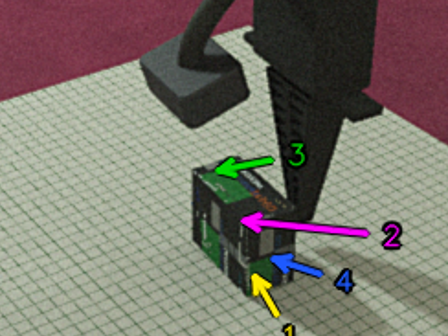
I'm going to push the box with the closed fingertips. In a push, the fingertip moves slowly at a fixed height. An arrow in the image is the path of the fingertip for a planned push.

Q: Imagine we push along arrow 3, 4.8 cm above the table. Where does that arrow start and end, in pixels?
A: From (270, 160) to (219, 170)

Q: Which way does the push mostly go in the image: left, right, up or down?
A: left

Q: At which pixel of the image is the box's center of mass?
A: (242, 224)

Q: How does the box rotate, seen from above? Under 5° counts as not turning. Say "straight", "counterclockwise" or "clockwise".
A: counterclockwise
